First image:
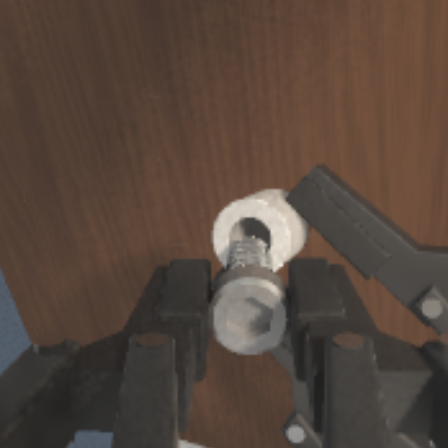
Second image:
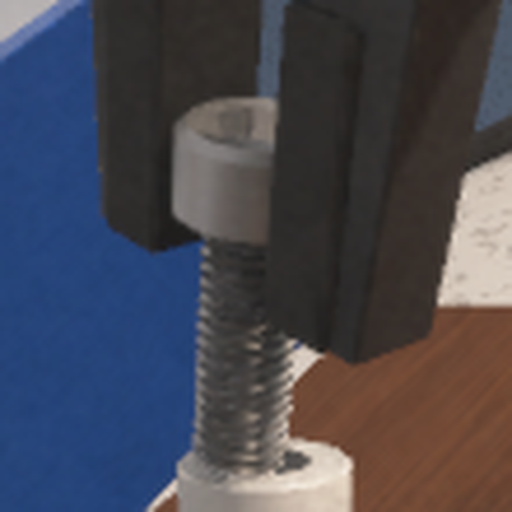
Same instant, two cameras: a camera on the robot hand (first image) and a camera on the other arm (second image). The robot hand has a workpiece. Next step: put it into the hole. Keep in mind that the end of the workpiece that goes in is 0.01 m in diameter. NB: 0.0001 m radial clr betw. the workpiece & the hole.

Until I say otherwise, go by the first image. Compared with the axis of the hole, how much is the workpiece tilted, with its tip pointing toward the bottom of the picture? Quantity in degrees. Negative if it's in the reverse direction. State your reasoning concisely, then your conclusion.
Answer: Tip at (249, 256)
30 mm back along its center line: (249, 307)
If it were straight, that would be at (205, 285)
The difference has a component of 20.1 px toward the bottom of the picture
At about 5.1 px/mm, that's 20.1 / 5.1 = 3.9 mm
Its back end leans asin(3.9 / 30) = 7° that way, so its tip points toward the top of the picture
Answer: -7
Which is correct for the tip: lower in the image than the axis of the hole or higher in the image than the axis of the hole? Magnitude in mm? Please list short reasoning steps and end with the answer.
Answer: Tip at (249, 256), hole at (250, 239)
Gap along the axis ≈ 1.5 mm
Pushed straight in, it lands at (251, 255)
Its miss has a component of 15.8 px toward the bottom of the picture
Scale that way ≈ 4.27 px/mm
Offset = 15.8 / 4.27 = 3.7 mm
Answer: 3.7 mm lower
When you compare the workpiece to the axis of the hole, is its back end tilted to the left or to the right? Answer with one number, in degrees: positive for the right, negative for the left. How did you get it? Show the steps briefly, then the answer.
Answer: Tip at (249, 256)
30 mm back along its center line: (249, 307)
If it were straight, that would be at (205, 285)
The difference has a component of 42.0 px to the right
At about 4.99 px/mm, that's 42.0 / 4.99 = 8.4 mm
Its back end leans asin(8.4 / 30) = 16° that way, so its tip points to the left
Answer: 16
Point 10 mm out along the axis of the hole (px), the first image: (237, 246)
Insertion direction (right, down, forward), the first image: [0.32, -0.19, 0.93]
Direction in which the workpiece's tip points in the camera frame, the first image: [0.04, -0.32, 0.95]
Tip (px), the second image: (239, 455)
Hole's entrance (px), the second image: (264, 461)
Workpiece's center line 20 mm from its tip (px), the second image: (250, 281)
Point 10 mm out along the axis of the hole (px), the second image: (261, 369)
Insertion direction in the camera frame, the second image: [0.02, 0.95, 0.32]
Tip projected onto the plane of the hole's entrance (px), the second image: (239, 469)
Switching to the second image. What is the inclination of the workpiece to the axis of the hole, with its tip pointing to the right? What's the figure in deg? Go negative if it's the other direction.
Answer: -5
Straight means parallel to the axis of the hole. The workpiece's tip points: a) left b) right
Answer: a
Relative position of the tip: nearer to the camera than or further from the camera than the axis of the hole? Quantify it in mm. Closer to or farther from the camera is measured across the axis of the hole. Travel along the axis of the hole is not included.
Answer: 2.6 mm nearer
